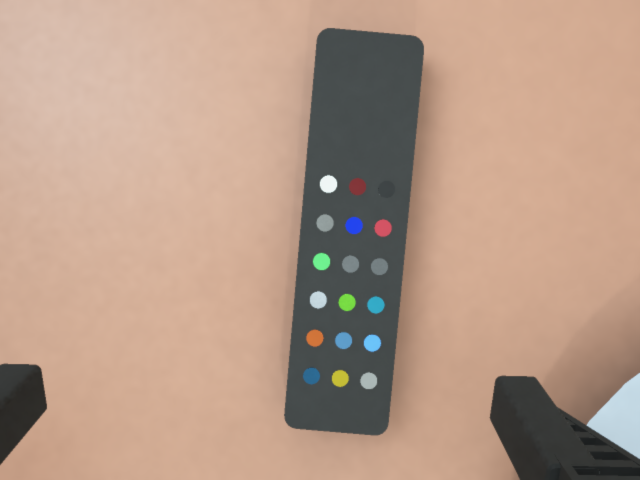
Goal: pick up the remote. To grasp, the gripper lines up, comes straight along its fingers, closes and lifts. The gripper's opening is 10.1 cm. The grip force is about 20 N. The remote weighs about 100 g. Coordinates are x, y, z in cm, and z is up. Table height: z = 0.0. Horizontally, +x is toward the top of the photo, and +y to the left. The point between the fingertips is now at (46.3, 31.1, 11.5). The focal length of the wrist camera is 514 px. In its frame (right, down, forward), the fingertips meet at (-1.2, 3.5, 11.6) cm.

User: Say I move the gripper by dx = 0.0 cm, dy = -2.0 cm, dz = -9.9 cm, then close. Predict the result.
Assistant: It's held firmly, and lifts cleanly.

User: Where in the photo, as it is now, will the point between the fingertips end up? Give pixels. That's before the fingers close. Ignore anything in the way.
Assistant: (338, 313)

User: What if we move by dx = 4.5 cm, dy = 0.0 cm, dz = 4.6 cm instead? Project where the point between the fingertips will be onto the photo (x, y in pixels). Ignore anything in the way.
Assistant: (234, 174)
